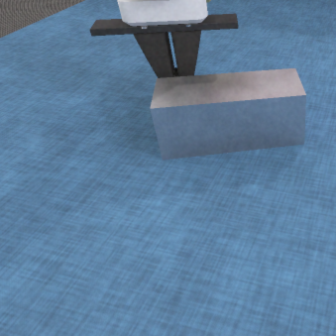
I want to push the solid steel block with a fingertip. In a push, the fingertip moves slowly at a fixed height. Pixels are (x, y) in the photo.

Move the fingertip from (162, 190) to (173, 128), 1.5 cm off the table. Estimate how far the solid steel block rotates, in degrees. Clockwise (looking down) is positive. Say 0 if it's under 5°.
23
